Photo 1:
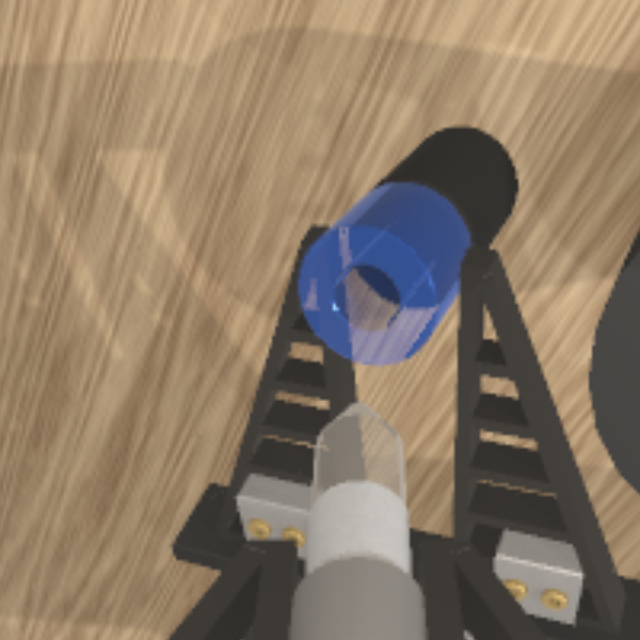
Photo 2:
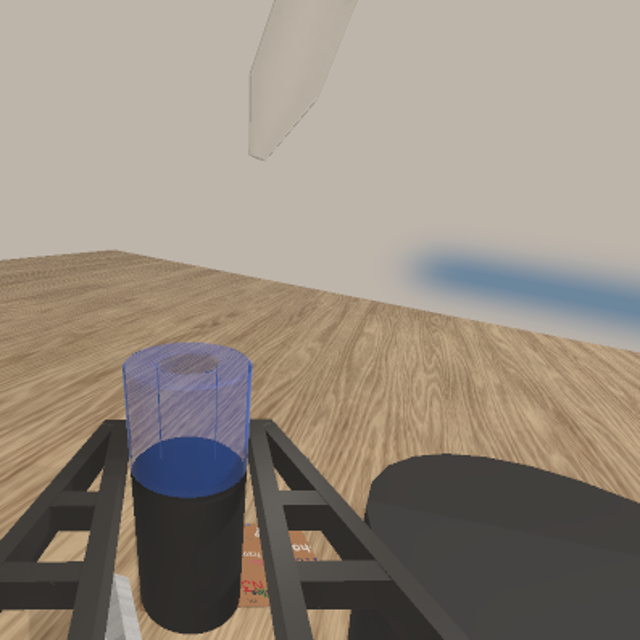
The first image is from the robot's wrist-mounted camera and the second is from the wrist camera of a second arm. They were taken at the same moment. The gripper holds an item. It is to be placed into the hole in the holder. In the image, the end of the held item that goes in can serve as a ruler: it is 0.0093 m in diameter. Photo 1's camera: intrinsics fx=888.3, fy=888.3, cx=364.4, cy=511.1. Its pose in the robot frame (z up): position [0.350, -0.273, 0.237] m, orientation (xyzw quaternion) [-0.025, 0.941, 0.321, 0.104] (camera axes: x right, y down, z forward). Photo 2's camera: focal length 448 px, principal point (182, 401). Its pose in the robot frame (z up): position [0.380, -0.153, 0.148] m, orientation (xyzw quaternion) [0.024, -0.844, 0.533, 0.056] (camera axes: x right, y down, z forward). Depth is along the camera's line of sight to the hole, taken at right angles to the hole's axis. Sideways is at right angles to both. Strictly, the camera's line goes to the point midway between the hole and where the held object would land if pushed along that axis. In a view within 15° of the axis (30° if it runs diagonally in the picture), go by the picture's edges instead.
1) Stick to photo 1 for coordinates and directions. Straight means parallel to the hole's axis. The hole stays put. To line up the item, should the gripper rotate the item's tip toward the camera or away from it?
Rotate the tip 12° toward the camera.

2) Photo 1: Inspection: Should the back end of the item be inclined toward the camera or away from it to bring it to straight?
The back end should be inclined 12° away from the camera.

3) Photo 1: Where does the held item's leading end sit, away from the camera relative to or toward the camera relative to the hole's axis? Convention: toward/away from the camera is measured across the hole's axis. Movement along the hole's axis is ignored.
toward

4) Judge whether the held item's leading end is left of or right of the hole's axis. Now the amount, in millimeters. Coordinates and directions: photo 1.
right, 8 mm

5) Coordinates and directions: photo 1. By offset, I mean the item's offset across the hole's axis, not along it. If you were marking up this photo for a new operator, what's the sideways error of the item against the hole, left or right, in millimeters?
Right, 8 mm

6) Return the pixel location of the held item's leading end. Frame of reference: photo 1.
(359, 410)

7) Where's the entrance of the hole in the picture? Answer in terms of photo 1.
(365, 299)

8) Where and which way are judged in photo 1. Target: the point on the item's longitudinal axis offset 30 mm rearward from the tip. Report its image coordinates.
(358, 592)

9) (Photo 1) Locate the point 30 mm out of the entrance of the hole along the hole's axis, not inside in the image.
(275, 405)

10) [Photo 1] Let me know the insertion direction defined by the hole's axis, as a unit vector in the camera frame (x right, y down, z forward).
[0.34, -0.58, 0.74]

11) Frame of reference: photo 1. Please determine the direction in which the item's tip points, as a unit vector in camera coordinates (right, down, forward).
[0.00, -0.61, 0.79]

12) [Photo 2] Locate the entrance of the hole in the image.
(187, 361)

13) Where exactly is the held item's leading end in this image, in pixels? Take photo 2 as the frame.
(257, 158)

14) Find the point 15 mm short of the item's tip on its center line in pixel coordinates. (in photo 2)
(306, 24)

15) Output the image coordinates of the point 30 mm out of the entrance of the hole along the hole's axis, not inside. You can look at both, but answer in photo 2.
(183, 148)

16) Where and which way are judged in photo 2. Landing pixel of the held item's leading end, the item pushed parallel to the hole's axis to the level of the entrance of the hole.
(247, 359)

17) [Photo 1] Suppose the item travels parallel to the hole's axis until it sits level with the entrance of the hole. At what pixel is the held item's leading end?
(432, 306)

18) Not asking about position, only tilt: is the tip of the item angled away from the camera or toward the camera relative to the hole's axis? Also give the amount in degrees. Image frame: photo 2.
toward, 2 degrees

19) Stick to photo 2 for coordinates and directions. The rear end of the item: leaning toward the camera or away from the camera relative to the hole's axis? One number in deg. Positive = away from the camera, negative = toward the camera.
2

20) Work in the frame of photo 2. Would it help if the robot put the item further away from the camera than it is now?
No
